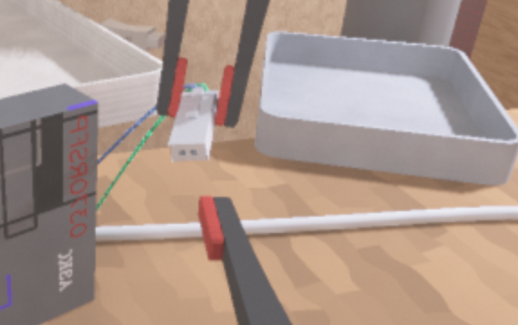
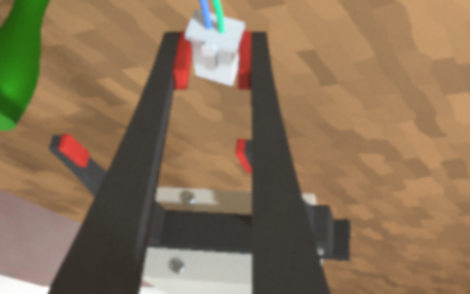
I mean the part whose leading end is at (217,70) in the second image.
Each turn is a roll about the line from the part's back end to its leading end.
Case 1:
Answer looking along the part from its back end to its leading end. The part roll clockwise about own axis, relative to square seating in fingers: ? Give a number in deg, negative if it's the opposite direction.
17
